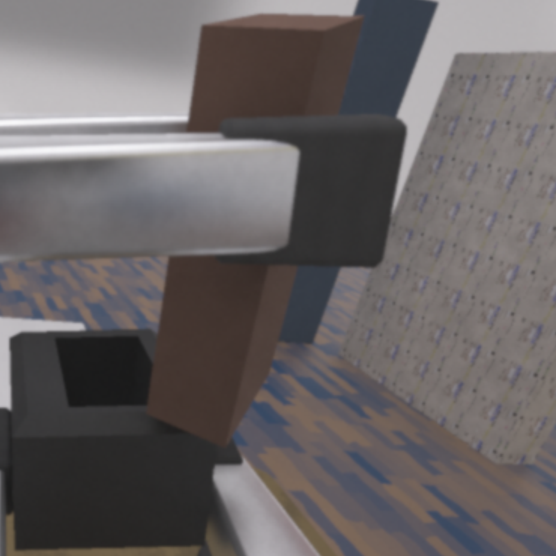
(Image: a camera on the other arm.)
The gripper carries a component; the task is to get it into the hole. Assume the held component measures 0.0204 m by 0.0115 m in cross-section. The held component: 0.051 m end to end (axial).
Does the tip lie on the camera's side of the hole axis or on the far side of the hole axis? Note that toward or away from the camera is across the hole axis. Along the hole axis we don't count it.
camera's side
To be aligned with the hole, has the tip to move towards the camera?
no
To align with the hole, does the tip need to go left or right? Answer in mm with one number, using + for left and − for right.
16
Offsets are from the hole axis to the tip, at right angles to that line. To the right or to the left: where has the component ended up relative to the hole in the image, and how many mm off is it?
To the right, 16 mm
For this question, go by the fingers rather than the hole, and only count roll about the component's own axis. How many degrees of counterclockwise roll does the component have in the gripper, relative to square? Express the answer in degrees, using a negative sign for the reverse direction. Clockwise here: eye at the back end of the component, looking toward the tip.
-23
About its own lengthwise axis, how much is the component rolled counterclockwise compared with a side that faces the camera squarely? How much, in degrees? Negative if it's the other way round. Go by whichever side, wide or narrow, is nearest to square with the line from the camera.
-13
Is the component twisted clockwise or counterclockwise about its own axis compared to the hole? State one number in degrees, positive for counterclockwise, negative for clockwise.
-38
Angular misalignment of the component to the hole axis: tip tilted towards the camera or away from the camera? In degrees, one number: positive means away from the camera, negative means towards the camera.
8
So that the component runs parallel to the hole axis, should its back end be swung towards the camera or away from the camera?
away
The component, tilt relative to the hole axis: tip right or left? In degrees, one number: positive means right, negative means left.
-3
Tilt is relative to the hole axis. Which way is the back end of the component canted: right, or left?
It's canted right.
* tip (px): (210, 392)
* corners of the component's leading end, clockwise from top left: (198, 348), (269, 373), (225, 448), (146, 413)
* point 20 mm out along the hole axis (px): (112, 256)
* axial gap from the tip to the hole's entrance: 2 mm
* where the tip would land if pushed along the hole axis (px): (209, 403)
